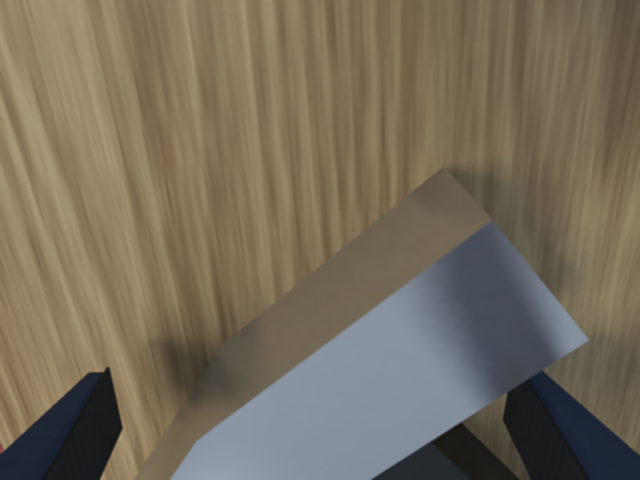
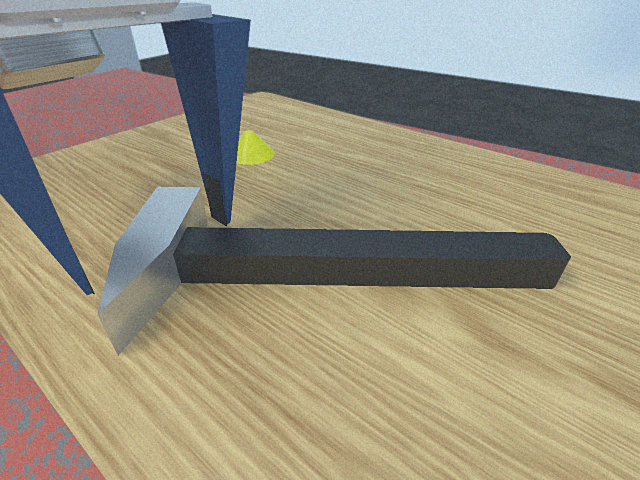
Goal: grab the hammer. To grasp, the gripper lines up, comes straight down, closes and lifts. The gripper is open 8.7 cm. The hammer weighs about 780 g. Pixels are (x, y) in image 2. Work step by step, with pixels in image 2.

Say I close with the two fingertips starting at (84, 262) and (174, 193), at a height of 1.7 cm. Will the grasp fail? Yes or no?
Way in: clear.
The fingers overlap it by 1.4 cm from their tips.
They meet a corner or a slope.
That's too steep for friction to hold.
Answer: Yes
